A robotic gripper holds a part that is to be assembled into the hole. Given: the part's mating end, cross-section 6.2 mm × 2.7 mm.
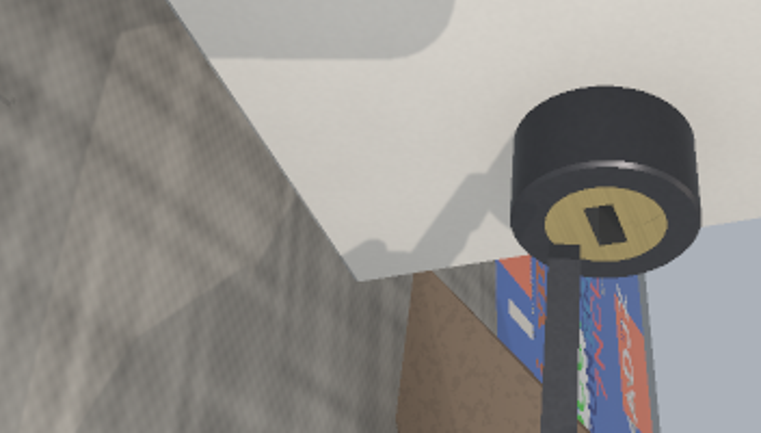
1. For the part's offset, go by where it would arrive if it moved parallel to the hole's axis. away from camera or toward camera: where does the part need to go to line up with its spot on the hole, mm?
away from camera, 11.7 mm
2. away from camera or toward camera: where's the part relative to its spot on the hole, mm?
toward camera, 11.7 mm
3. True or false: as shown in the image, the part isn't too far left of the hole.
False
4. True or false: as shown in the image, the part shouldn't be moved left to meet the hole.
True
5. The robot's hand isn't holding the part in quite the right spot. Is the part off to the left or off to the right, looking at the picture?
It's off to the left.
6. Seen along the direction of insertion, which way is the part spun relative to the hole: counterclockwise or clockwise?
It's spun clockwise.
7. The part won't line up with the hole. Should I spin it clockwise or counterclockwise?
Spin it 16° counterclockwise.
